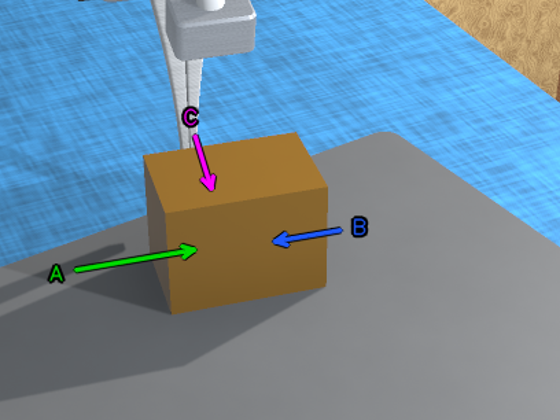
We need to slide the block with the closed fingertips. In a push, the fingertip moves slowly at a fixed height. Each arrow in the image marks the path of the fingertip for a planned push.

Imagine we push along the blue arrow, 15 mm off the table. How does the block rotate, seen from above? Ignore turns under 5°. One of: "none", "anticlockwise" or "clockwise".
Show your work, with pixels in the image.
The push goes from [339, 230] to [275, 241].
In the image, it goes mostly left.
The center of mass is at [235, 221]. Projected to the push's height, it's at [235, 248].
The push's line passes through the center of mass.
Pushing left, through the center of mass, slides it with almost no turn.
Answer: none
